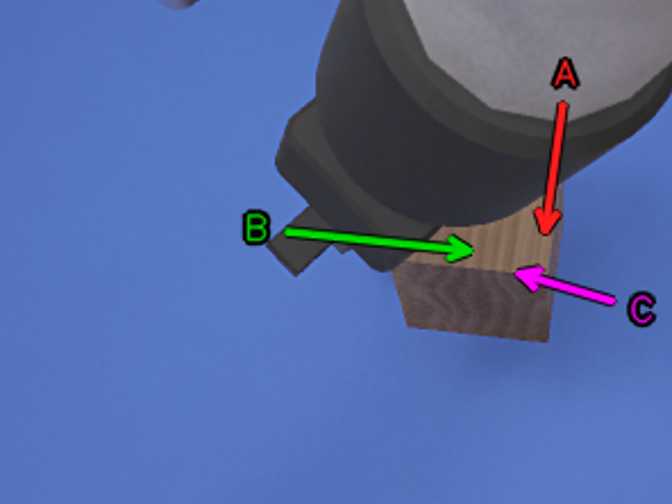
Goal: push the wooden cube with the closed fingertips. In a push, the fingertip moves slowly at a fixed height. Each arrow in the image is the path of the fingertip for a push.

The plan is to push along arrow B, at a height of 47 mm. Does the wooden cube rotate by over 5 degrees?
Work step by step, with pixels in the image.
The push goes from [287, 231] to [468, 250].
In the image, it goes mostly right.
The center of mass is at [484, 238]. Projected to the push's height, it's at [481, 215].
The push's line passes below the center of mass.
Pushing right, below the center of mass, turns it counterclockwise.
Answer: Yes
